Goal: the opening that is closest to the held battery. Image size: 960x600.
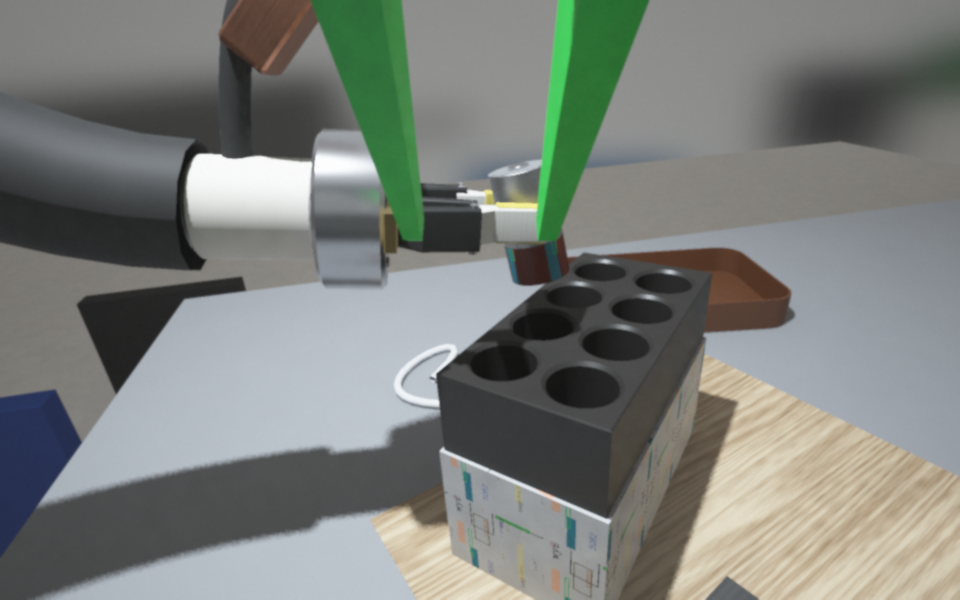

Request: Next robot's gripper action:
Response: Tilt the held battery's top 10° right and 3° closer to the camera, pivoting on its tip. Move the held battery 1.2 mm closer to the camera. Then guide it straight in.
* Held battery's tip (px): (540, 274)
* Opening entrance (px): (542, 323)
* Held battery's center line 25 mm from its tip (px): (532, 232)
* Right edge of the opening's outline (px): (573, 323)
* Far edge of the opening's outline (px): (542, 309)
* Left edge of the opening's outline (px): (512, 323)
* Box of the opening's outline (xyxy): [512, 309, 573, 338]
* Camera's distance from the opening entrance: 31.7 cm
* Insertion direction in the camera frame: [0.06, 0.90, 0.44]
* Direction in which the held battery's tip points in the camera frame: [0.23, 0.90, 0.36]
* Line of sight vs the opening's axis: 61°
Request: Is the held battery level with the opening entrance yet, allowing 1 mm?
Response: No
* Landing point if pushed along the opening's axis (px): (541, 322)
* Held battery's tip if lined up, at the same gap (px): (542, 275)
